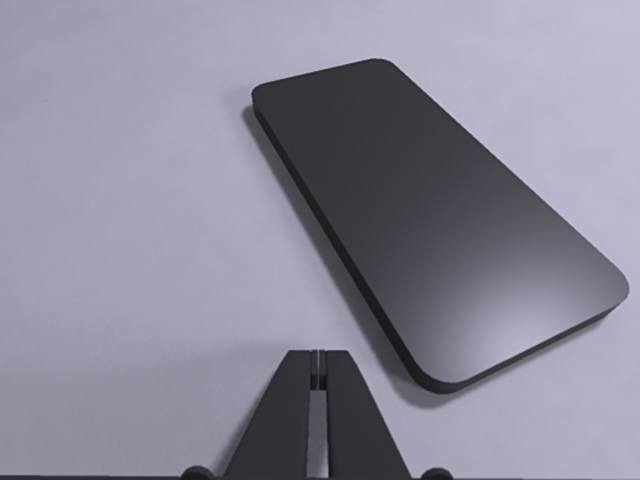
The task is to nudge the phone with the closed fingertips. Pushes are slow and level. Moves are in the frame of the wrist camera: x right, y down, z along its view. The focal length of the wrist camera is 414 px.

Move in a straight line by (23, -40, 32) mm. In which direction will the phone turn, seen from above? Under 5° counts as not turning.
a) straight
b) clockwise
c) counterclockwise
c
